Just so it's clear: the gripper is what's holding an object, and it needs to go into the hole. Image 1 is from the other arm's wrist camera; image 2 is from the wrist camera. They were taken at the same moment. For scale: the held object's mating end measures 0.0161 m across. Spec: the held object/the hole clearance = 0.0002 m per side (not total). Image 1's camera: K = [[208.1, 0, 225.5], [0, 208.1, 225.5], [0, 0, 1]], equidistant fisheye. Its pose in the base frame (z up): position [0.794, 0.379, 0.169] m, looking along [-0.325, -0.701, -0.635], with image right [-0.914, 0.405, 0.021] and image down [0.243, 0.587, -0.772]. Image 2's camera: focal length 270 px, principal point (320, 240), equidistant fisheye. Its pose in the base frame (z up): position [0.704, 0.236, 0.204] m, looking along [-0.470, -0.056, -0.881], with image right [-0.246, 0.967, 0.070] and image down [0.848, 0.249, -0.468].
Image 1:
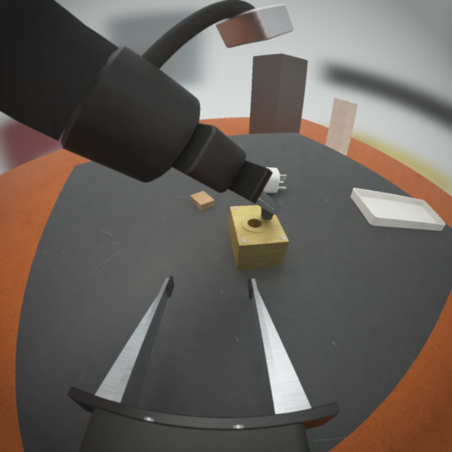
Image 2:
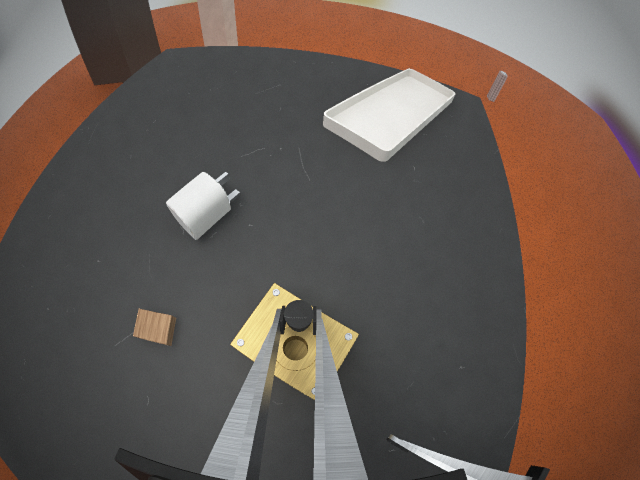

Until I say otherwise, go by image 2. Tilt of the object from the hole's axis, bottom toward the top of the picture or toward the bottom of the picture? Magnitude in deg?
1 deg down
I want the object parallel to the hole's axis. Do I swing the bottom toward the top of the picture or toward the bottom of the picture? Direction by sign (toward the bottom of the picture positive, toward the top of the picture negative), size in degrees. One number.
-1
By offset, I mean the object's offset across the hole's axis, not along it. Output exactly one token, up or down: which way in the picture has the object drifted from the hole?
up
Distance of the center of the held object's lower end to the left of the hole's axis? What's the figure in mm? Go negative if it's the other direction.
-2
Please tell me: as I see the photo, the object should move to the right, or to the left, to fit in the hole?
To the left
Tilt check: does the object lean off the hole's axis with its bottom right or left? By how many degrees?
0 deg
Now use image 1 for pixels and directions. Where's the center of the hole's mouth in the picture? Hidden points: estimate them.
(254, 223)
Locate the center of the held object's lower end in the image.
(266, 216)
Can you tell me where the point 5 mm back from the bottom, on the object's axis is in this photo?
(267, 213)
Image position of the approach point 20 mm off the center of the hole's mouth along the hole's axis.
(256, 208)
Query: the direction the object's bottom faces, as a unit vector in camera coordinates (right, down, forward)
[-0.04, 0.78, 0.62]
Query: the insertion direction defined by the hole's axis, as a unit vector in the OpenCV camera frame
[-0.02, 0.77, 0.63]
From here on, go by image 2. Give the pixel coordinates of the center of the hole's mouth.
(295, 348)
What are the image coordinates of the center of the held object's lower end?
(298, 321)
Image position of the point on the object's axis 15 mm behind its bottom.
(298, 316)
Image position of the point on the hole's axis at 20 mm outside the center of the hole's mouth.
(294, 345)
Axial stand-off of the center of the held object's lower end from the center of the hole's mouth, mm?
2 mm
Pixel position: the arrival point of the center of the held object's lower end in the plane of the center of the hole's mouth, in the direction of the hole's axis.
(299, 322)
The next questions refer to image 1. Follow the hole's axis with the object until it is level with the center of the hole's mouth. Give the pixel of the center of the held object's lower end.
(266, 218)
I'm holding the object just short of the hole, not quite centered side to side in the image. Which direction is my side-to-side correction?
Leftward.
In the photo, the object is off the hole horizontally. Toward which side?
The right side
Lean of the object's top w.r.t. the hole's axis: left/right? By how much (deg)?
1 deg right
